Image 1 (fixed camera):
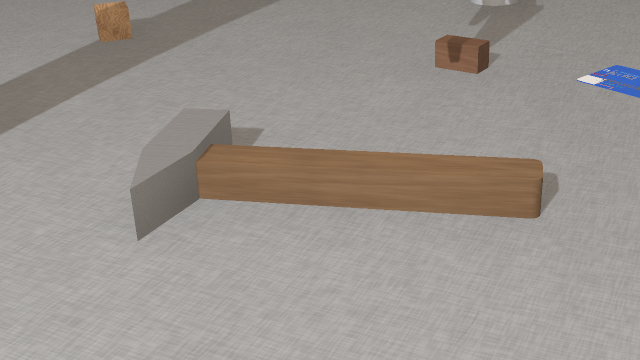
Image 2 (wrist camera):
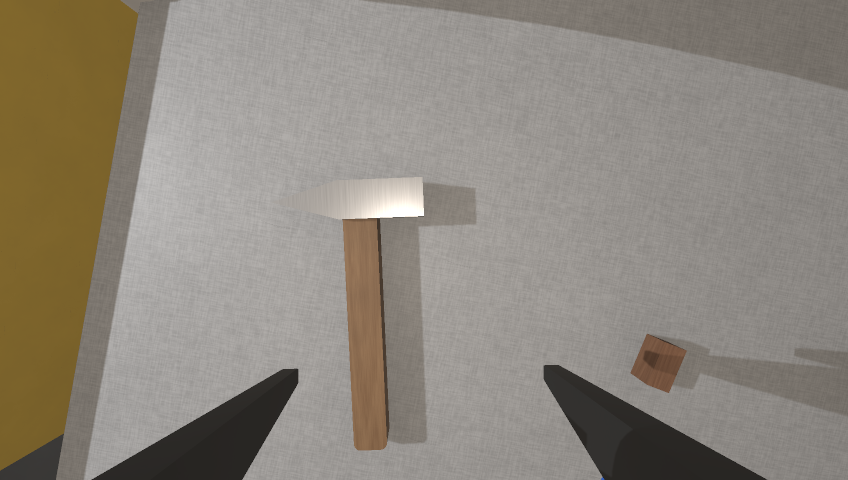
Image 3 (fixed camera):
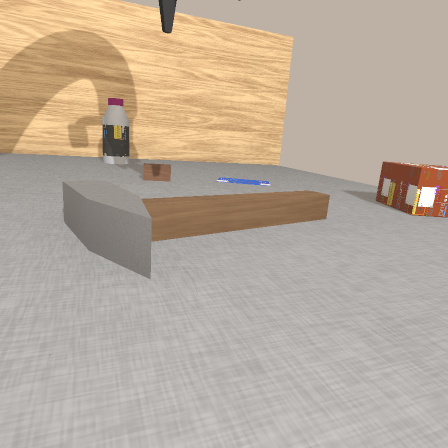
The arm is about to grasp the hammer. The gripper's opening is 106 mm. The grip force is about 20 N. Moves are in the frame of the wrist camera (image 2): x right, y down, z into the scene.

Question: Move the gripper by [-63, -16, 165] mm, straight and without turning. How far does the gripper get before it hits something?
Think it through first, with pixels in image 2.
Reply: Path of the gripper's tip: [421, 373] to [353, 286]
Height above the table: 159 mm to -7 mm
After 171 mm, a finger hits the table at [419, 283].
Answer: About 171 mm

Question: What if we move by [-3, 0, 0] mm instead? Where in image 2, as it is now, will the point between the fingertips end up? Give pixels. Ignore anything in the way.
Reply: [414, 373]

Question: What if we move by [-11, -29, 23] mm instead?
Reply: [398, 297]

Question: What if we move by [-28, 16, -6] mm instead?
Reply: [354, 418]

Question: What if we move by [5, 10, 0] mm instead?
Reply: [432, 396]
